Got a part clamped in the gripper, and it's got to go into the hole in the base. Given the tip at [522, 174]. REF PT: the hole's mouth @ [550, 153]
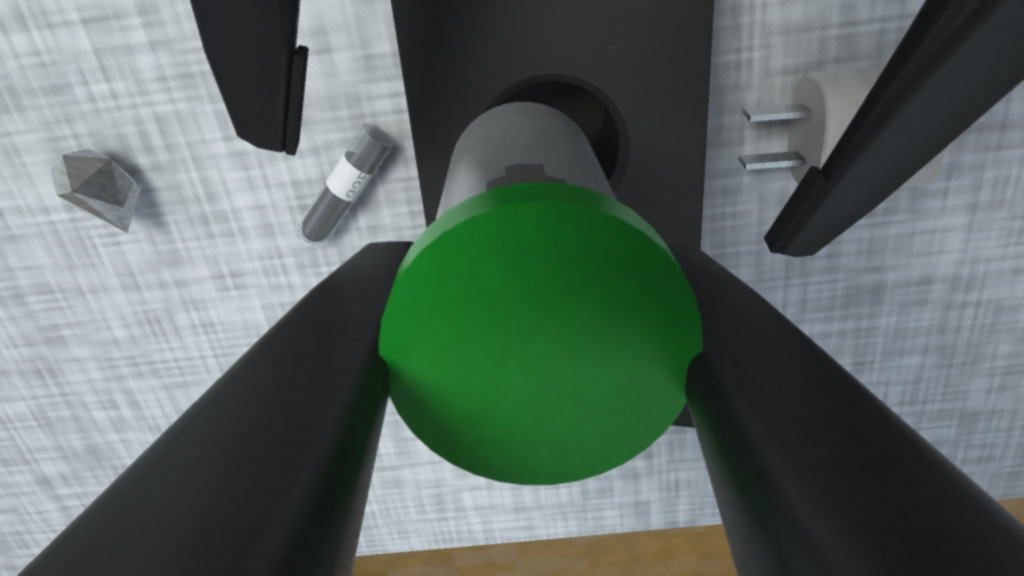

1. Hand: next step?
Swing the part's back end 6° further from the camera, pivoting on its tip. Move the part 6 mm to the right and 3 mm further from the camera. Then slide it straight in.
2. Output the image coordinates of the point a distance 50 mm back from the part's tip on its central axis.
[532, 272]
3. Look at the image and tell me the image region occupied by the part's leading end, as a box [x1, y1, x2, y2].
[457, 108, 587, 236]
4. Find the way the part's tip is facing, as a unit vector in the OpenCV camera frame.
[-0.01, -0.41, 0.91]
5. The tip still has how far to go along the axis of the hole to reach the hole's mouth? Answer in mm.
19 mm
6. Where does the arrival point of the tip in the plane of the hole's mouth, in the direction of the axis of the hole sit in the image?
[521, 142]
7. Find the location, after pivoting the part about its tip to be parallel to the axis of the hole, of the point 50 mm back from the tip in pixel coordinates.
[527, 308]
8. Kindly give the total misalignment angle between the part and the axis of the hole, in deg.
6°
